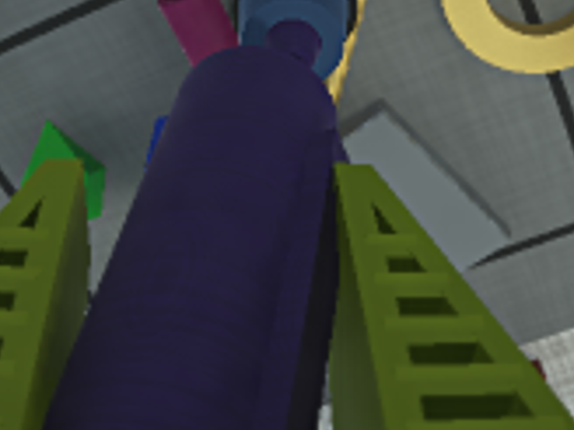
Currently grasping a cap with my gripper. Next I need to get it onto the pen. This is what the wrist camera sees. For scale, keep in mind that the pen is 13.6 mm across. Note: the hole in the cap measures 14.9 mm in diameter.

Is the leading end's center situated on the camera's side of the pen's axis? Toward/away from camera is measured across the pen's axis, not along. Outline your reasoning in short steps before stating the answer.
Leading end at (256, 116), pen at (292, 70)
Gap along the axis ≈ 6.8 mm
Pushed straight on, it lands at (259, 83)
Its miss has a component of 15.4 px away from the camera
Scale that way ≈ 7.66 px/mm
Offset = 15.4 / 7.66 = 2.0 mm
Final answer: no
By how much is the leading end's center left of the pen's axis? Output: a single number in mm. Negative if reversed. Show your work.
Leading end at (256, 116), pen at (292, 70)
Gap along the axis ≈ 6.8 mm
Pushed straight on, it lands at (259, 83)
Its miss has a component of 32.2 px left
Scale that way ≈ 8.9 px/mm
Offset = 32.2 / 8.9 = 3.6 mm
Final answer: 3.6
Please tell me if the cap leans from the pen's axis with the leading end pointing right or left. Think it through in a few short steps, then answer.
Leading end at (256, 116)
30 mm back along its center line: (202, 305)
If it were straight, that would be at (239, 308)
The difference has a component of 37.5 px left
At about 11.91 px/mm, that's 37.5 / 11.91 = 3.1 mm
Its rear end leans asin(3.1 / 30) = 6° that way, so its leading end points right
Final answer: right
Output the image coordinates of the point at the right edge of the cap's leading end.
(337, 125)
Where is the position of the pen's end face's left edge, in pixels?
(273, 69)
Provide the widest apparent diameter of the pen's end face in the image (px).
36 px
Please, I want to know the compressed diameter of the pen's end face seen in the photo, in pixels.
31 px
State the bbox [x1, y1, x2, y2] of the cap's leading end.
[177, 44, 337, 182]
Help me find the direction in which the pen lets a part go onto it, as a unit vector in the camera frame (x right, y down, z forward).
[0.09, -0.54, 0.84]
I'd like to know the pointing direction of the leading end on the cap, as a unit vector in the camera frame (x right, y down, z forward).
[0.20, -0.53, 0.82]
